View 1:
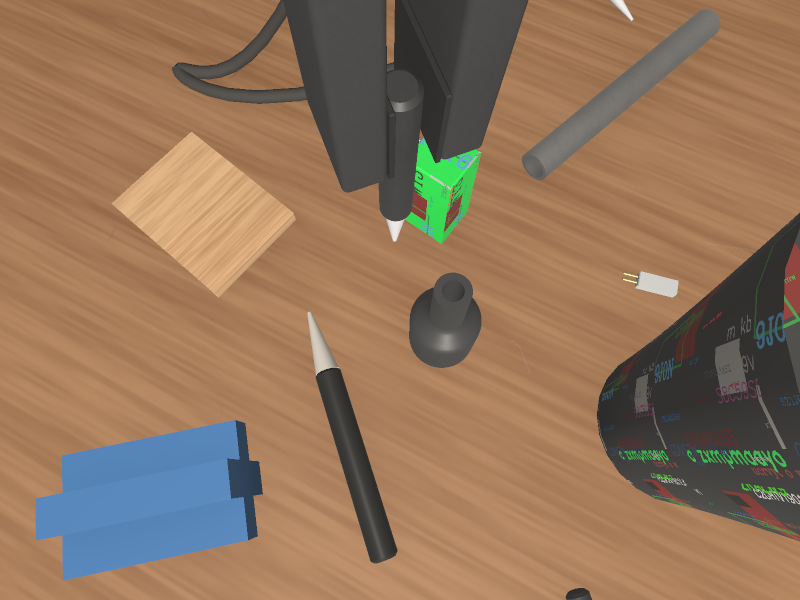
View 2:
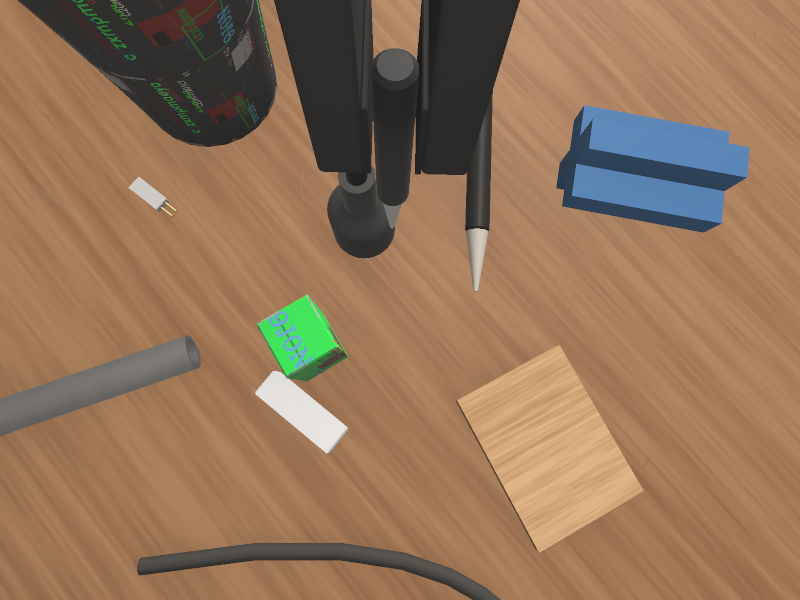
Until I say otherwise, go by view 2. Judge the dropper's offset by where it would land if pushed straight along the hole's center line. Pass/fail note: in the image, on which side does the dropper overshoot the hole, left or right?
Right
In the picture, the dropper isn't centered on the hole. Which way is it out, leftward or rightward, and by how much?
Rightward, 9 mm
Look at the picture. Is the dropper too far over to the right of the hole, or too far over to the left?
right
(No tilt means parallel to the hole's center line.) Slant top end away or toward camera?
toward
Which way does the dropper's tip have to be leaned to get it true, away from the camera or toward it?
Away
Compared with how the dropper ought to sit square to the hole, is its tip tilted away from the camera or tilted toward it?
Toward it
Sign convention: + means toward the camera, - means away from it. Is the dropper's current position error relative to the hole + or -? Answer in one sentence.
The error is +.
